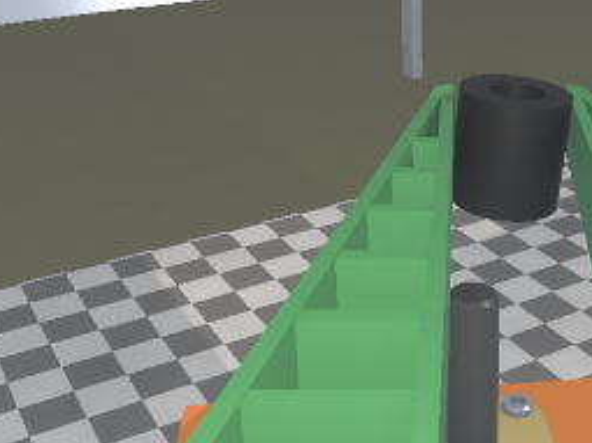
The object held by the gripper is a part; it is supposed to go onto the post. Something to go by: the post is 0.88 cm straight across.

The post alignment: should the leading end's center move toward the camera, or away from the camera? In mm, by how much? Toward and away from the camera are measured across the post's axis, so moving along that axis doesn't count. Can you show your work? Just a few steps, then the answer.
Leading end at (501, 199), post at (472, 291)
Gap along the axis ≈ 13.0 mm
Pushed straight on, it lands at (501, 270)
Its miss has a component of 21.8 px away from the camera
Scale that way ≈ 2.94 px/mm
Offset = 21.8 / 2.94 = 7.4 mm
=> 7.4 mm toward
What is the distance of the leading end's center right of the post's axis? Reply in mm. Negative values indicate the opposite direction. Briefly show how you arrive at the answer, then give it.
Leading end at (501, 199), post at (472, 291)
Gap along the axis ≈ 13.0 mm
Pushed straight on, it lands at (501, 270)
Its miss has a component of 28.2 px right
Scale that way ≈ 6.09 px/mm
Offset = 28.2 / 6.09 = 4.6 mm
=> 4.6
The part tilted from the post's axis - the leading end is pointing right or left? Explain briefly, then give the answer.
Leading end at (501, 199)
10 mm back along its center line: (509, 142)
If it were straight, that would be at (502, 142)
The difference has a component of 7.2 px right
At about 6.24 px/mm, that's 7.2 / 6.24 = 1.2 mm
Its back end leans asin(1.2 / 10) = 7° that way, so its leading end points left
=> Left
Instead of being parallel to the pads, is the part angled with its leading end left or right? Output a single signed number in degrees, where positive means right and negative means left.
-7
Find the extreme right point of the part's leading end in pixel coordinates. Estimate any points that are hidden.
(557, 206)
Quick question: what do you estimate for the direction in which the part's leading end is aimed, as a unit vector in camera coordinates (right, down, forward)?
[-0.12, 0.95, 0.30]
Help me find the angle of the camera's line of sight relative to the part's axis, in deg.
68
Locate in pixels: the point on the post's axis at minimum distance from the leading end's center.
(472, 218)
